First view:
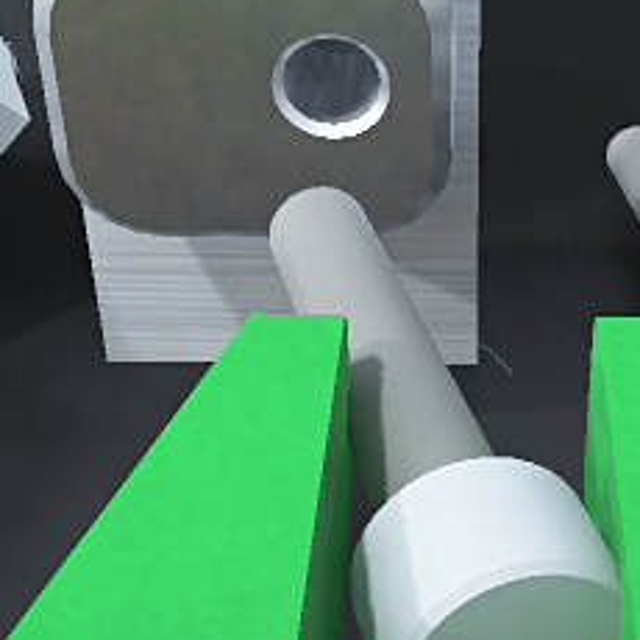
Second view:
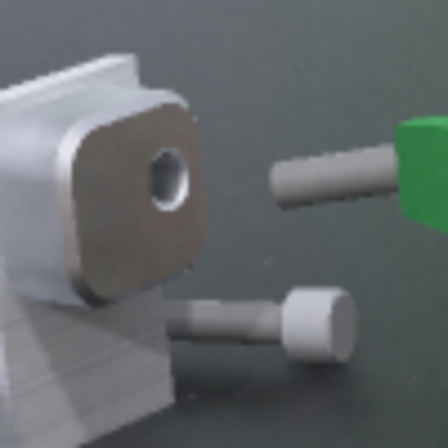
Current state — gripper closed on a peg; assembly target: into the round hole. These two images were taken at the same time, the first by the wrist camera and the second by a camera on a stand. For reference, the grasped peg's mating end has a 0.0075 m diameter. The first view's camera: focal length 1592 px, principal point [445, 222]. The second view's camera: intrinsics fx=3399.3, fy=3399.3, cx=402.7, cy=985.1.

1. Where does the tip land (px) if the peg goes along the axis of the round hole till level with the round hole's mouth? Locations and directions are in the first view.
[341, 82]

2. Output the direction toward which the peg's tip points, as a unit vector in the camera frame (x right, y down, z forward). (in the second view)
[-0.92, 0.05, 0.39]

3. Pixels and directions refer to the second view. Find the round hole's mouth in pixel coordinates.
[169, 179]

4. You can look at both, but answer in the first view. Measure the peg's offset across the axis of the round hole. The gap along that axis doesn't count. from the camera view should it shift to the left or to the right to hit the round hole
to the left

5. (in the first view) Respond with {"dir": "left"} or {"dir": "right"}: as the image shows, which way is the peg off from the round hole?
{"dir": "right"}

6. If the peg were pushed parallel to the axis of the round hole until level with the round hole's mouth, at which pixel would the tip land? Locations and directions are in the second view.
[172, 175]

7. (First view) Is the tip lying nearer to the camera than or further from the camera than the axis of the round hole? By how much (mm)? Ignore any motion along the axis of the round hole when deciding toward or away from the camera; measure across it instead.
Nearer, 0.6 mm

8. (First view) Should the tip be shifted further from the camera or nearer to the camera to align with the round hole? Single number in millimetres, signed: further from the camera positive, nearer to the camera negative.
0.6

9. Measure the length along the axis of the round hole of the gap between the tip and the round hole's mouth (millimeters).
23.0 mm

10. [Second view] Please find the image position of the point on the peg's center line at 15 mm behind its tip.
[364, 173]

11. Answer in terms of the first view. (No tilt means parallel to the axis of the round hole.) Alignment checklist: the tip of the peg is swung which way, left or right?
left

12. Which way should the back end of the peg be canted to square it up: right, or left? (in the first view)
It should be canted left.

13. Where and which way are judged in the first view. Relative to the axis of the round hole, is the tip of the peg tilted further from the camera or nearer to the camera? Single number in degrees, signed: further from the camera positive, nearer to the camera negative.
11.5

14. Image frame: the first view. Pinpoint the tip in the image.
[318, 232]

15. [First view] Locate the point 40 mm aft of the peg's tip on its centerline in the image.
[464, 548]

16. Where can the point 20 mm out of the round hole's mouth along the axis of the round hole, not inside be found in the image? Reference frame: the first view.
[310, 215]

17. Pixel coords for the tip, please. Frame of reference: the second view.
[280, 186]

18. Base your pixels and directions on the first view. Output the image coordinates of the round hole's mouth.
[330, 86]

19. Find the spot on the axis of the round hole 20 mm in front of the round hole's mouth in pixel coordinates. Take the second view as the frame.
[263, 188]

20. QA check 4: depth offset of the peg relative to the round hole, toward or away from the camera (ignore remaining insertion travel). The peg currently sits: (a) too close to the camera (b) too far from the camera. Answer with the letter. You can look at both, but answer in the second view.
b
